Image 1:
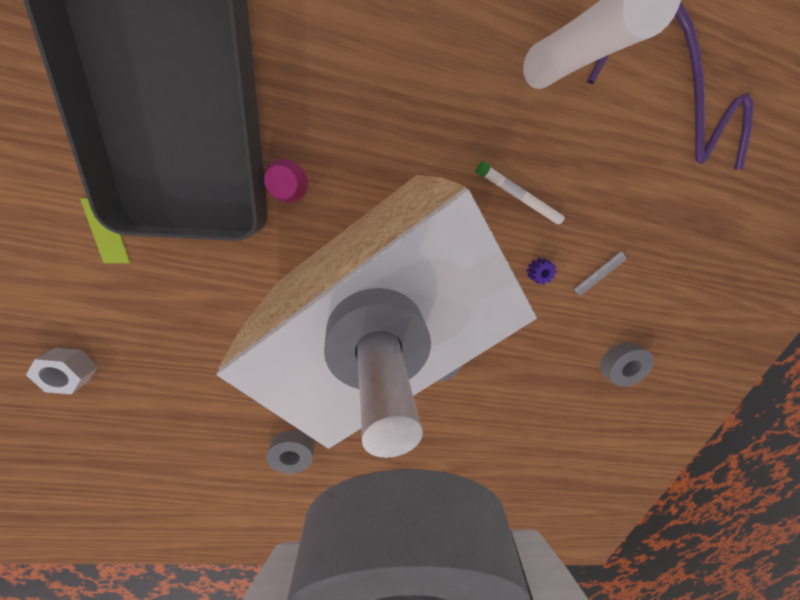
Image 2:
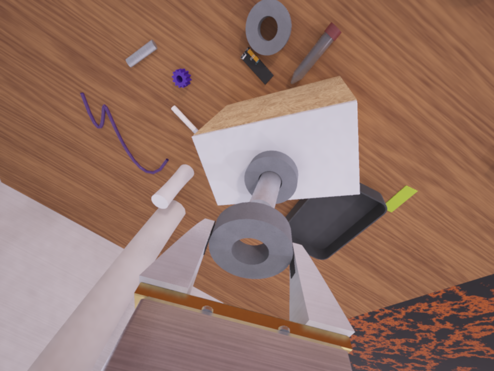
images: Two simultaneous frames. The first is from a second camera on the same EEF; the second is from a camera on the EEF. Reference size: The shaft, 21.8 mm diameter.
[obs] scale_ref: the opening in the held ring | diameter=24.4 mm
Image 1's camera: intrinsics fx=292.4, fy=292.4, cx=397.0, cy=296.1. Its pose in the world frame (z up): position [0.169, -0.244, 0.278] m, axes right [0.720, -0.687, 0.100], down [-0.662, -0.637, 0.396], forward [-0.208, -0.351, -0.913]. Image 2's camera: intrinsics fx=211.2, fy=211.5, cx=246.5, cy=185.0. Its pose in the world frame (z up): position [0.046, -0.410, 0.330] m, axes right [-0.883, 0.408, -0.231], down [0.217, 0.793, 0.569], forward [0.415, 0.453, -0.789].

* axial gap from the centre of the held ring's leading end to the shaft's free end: 26.9 mm
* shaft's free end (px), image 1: (392, 437)
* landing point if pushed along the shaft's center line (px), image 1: (392, 437)
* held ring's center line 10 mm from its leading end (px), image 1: (407, 570)
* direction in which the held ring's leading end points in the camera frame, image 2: [0.11, -0.51, 0.85]

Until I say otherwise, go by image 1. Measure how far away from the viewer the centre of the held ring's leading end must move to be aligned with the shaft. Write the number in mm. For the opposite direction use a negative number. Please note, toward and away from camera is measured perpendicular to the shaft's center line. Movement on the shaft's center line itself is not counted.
0.0
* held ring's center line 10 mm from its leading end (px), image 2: (251, 243)
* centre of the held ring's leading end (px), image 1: (405, 523)
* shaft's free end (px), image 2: (259, 210)

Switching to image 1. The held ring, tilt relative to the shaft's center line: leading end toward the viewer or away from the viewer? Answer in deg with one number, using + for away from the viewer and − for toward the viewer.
-2
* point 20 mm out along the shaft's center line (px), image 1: (402, 496)
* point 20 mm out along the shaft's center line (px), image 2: (254, 226)
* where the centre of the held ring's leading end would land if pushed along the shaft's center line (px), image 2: (260, 210)

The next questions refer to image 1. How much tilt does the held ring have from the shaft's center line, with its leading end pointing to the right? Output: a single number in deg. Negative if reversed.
8

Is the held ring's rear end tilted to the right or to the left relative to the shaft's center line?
left
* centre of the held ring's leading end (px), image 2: (252, 233)
